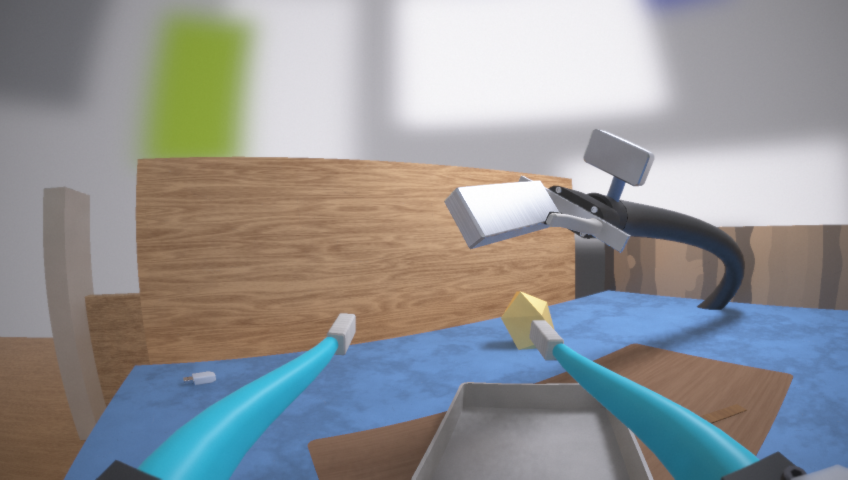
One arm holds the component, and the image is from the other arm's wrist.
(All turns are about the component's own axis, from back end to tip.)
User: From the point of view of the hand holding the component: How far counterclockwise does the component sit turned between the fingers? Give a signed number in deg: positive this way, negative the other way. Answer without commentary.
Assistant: 30
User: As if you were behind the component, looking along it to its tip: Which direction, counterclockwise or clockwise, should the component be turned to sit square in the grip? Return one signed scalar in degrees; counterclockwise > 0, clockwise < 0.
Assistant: -30
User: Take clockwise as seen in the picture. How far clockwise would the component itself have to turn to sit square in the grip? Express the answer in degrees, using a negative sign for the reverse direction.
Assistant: -30
